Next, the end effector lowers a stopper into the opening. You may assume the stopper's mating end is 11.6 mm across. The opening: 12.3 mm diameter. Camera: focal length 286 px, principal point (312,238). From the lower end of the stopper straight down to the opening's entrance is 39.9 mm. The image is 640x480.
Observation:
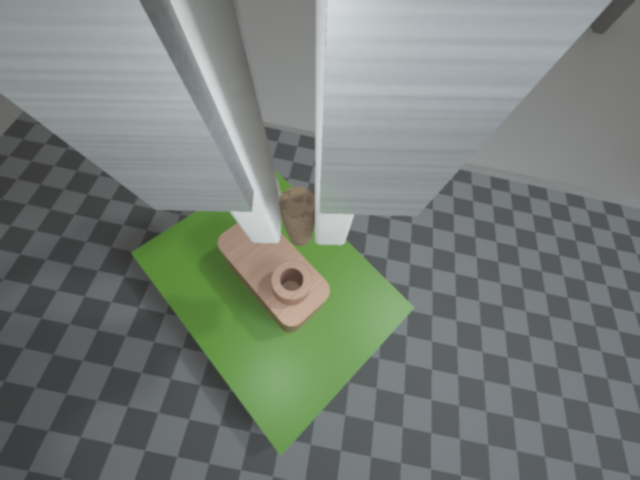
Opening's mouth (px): (291,279)
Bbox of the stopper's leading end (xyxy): [289, 226, 311, 246]
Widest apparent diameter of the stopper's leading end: 22 px
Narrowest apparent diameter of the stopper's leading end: 19 px
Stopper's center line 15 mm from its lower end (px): (298,216)
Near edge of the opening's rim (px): (290,291)
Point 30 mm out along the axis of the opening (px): (294,259)
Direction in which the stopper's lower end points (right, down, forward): [0.00, 0.45, 0.89]
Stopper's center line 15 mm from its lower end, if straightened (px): (303,218)
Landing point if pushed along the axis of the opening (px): (295,267)
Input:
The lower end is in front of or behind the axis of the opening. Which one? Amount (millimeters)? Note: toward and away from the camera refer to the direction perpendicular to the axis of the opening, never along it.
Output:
6.4 mm behind
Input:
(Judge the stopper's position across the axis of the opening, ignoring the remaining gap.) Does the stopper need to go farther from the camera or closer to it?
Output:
Closer to the camera, by 6.4 mm.
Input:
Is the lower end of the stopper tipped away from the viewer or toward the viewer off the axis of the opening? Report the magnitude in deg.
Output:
2 deg toward
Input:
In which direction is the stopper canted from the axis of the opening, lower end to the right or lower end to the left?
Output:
Right
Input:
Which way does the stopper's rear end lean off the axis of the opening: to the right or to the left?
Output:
Left
